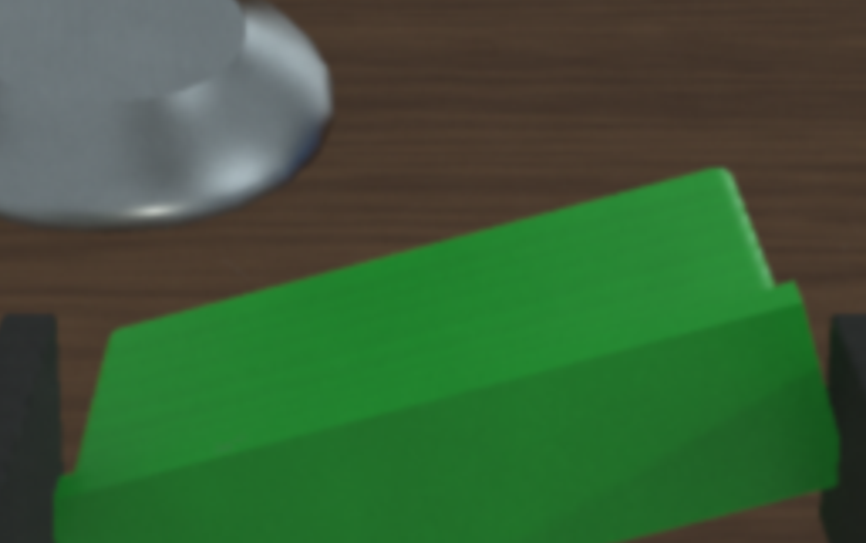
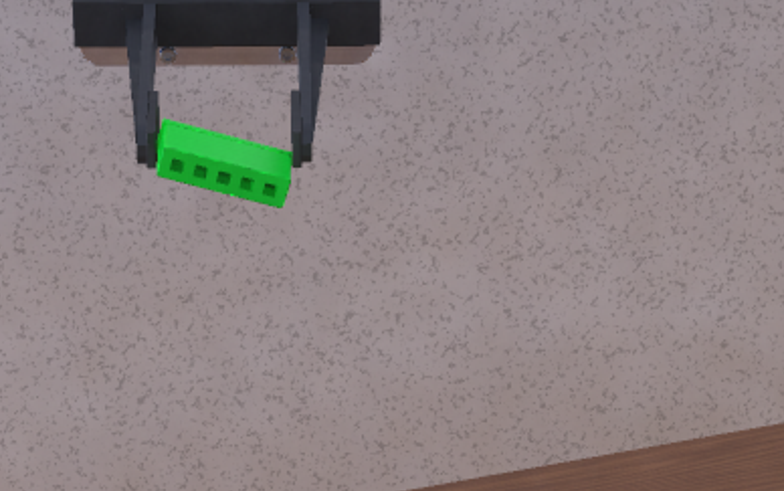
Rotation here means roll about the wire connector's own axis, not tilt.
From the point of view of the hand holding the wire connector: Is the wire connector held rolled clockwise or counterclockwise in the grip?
counterclockwise

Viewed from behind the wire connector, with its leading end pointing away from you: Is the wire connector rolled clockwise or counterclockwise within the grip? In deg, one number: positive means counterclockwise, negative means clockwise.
16

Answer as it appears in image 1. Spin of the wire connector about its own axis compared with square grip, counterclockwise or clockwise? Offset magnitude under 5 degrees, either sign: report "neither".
counterclockwise

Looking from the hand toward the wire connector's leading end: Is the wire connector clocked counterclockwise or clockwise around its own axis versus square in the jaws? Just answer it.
counterclockwise
